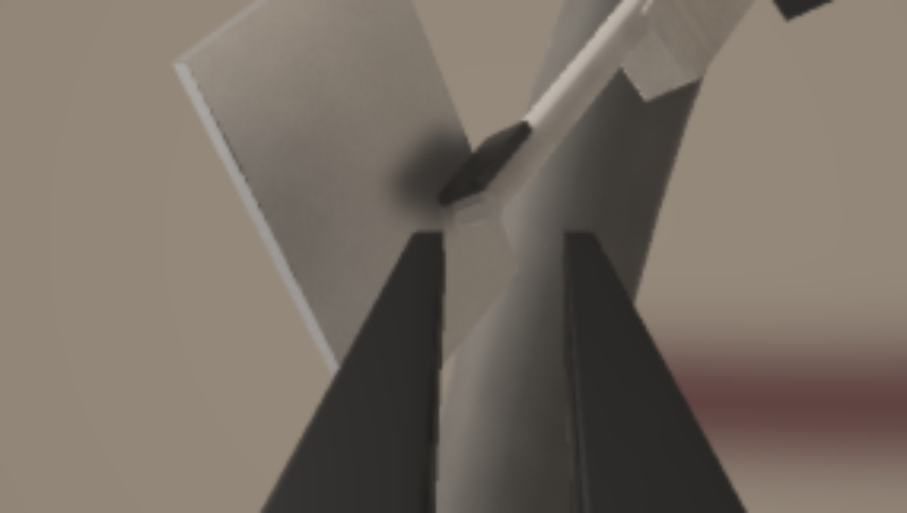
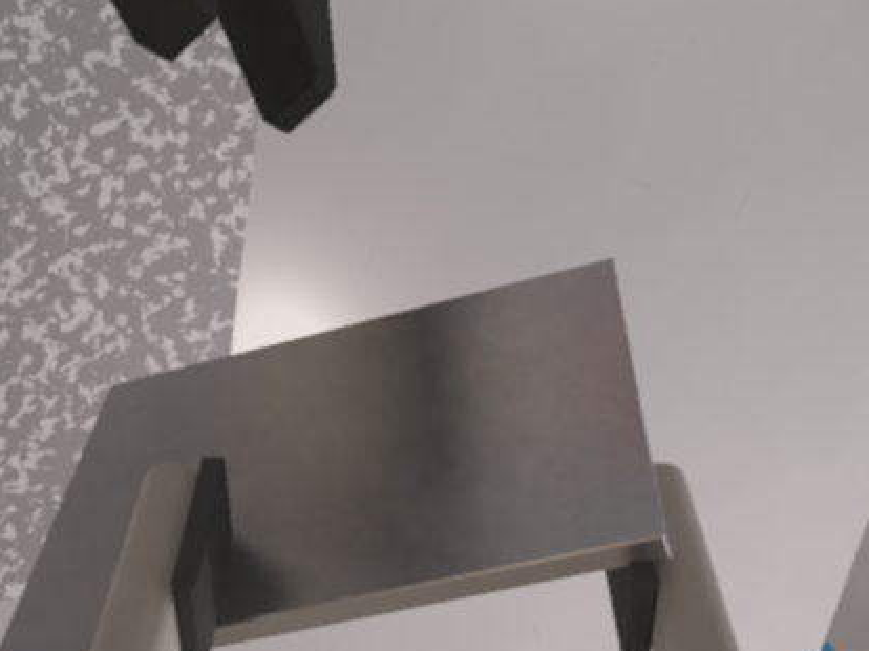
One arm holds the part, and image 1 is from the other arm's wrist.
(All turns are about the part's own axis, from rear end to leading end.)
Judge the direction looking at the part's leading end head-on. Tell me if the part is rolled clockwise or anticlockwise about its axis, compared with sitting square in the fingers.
Clockwise
